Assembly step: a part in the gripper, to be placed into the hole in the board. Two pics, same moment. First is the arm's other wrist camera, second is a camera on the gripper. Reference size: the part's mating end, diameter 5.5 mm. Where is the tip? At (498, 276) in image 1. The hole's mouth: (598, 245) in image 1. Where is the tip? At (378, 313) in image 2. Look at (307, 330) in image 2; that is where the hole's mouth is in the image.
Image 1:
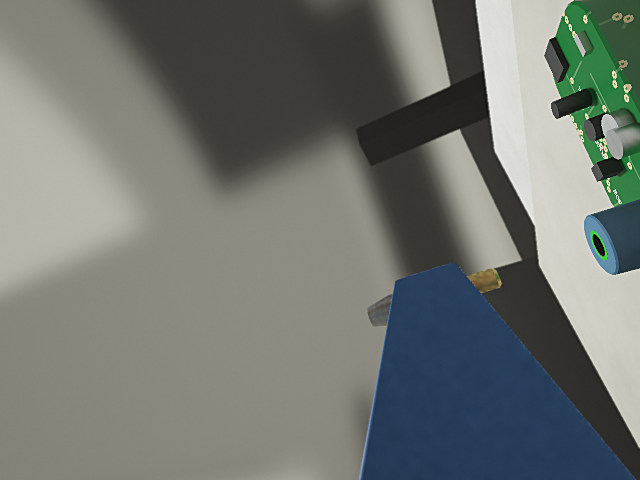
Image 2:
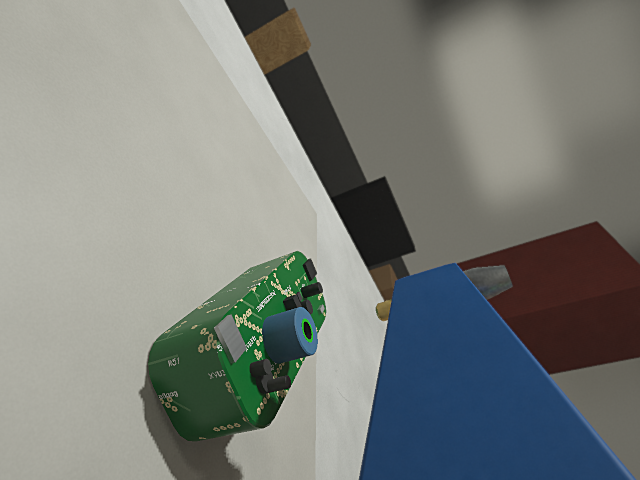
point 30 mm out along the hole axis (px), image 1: (472, 281)
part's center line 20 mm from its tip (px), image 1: (424, 299)
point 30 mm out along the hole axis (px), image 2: (398, 304)
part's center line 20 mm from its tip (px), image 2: (445, 293)
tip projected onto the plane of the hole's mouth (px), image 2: (307, 332)
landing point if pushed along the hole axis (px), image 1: (600, 248)
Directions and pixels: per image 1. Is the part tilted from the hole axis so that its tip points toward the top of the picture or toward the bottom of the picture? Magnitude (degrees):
2° up
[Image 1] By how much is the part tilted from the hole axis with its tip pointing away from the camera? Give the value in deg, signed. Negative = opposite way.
-1
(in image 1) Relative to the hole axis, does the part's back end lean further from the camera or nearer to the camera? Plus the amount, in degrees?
1° further
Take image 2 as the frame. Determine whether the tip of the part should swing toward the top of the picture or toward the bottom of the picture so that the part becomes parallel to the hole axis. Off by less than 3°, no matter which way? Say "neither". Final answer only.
neither
